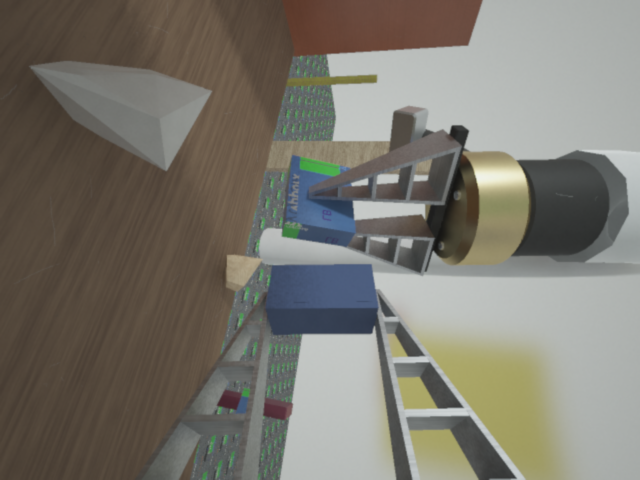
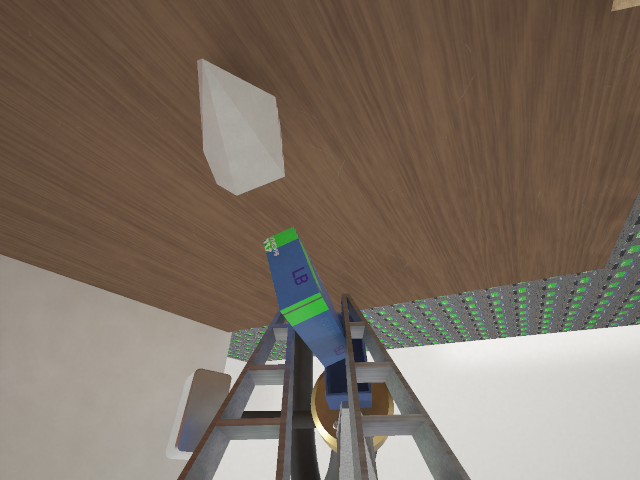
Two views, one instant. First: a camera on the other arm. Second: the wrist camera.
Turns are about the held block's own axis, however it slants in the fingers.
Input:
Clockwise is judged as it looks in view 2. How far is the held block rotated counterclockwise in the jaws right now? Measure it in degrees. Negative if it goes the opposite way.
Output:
17
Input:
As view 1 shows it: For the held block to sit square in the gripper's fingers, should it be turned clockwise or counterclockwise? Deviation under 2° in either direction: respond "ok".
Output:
Counterclockwise
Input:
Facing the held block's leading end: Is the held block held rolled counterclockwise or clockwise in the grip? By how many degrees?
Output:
17° clockwise
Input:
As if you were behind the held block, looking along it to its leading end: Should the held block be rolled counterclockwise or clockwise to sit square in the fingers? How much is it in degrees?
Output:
17° clockwise
